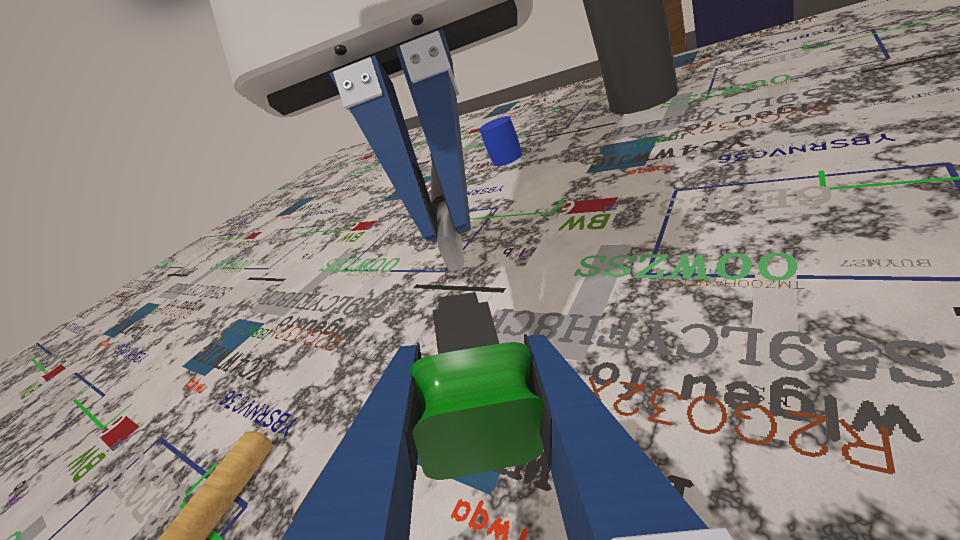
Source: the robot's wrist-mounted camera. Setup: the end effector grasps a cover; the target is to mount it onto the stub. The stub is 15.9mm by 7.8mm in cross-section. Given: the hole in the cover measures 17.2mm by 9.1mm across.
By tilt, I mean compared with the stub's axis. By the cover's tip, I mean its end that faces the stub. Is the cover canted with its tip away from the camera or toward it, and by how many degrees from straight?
Tip toward the camera, 9°
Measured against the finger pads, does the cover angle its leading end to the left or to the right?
left
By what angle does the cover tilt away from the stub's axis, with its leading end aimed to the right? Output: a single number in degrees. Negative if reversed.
-5
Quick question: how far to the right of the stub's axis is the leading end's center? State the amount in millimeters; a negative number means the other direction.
1
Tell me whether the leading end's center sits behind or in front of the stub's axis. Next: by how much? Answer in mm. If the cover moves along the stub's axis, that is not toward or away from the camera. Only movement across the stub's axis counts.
behind, 4 mm
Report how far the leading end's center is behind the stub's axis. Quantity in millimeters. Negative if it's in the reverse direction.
4
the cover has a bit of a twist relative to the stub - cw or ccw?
cw
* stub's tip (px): (451,254)
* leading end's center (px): (459,316)
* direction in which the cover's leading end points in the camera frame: [-0.17, -0.62, 0.76]
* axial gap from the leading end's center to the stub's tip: 35 mm
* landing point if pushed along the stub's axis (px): (454,261)
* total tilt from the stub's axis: 10°
